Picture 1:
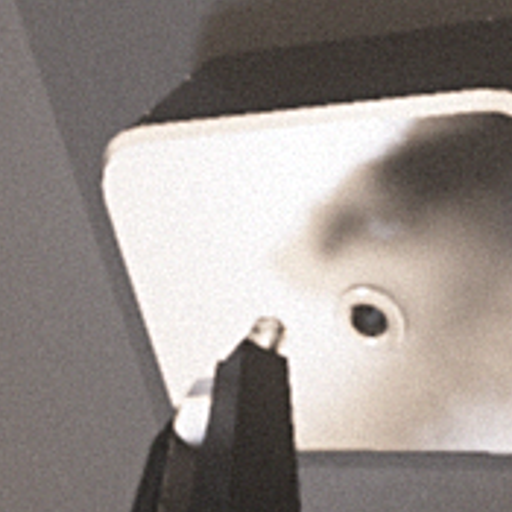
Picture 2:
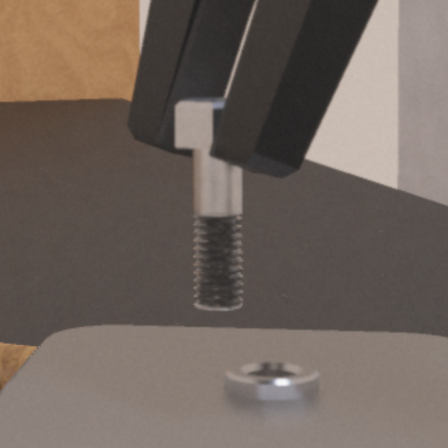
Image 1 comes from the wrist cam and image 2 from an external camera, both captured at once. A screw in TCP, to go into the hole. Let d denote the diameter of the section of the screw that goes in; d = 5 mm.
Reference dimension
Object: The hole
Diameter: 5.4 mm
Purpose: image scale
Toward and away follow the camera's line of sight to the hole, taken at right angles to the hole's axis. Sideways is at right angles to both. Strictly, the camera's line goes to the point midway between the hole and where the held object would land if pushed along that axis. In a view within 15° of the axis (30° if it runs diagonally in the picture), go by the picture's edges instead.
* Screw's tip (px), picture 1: (272, 329)
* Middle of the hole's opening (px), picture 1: (366, 323)
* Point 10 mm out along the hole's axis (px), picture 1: (342, 368)
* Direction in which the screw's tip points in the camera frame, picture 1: [0.30, -0.36, 0.88]
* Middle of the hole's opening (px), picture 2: (271, 369)
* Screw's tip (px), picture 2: (218, 306)
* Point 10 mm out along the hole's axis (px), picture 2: (271, 273)
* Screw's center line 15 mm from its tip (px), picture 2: (217, 155)
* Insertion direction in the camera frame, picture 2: [0.00, 1.00, 0.06]
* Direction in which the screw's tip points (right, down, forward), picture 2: [0.01, 1.00, 0.02]
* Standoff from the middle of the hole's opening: 8 mm
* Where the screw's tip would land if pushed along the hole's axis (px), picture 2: (218, 389)
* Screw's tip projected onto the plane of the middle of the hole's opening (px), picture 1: (295, 295)
